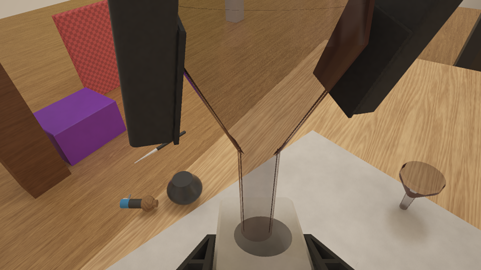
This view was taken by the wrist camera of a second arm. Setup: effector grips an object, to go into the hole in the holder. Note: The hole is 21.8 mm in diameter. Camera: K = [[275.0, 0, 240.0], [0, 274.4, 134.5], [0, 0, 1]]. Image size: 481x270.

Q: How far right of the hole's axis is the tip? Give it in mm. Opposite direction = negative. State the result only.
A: -2.4
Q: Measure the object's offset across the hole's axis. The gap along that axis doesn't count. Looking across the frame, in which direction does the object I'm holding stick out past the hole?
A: To the left.
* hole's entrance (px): [262, 234]
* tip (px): [256, 230]
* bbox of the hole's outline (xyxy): [234, 216, 292, 256]
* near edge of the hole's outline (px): [262, 256]
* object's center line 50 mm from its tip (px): [260, 99]
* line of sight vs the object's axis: 50 degrees
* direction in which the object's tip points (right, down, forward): [0.00, 0.94, 0.35]
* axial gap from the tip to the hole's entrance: 2.2 mm
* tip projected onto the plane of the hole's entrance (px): [256, 235]
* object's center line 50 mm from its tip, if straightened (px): [260, 99]
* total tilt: 0 degrees
